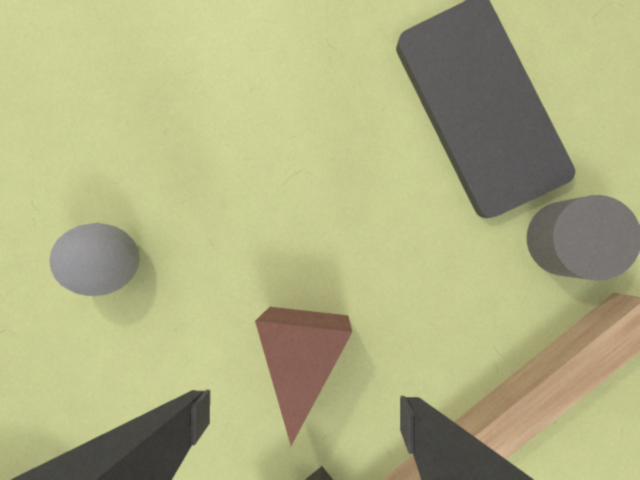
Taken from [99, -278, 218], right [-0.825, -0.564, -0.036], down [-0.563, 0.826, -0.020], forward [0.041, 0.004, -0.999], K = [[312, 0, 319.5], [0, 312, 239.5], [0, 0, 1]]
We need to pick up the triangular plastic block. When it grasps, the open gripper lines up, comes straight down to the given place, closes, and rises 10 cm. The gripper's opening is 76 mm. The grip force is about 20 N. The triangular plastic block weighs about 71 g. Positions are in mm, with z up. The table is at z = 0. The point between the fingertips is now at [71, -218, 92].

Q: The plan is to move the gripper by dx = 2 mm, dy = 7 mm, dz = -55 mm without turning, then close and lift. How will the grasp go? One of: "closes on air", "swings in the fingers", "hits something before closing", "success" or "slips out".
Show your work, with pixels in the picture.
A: Open fingertips: [237, 365] and [368, 368]
Their height above the table: 37 mm
Way in: clear.
The fingers overlap it by 6 mm from their tips.
Width at the pads: 40 mm
Once gripped, the pads press on it about 20° from head-on.
Weight: about 71 g
Center of mass: [302, 353], 2 mm horizontally from the middle of where it's gripped
The pads can hold that.
Answer: success

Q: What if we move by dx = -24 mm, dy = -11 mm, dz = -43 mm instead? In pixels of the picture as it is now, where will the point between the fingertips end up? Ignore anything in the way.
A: [360, 377]

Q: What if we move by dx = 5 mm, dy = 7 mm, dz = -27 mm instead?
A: [292, 385]

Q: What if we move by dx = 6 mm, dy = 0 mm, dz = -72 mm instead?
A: [305, 344]

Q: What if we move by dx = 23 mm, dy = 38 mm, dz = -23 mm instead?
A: [222, 422]
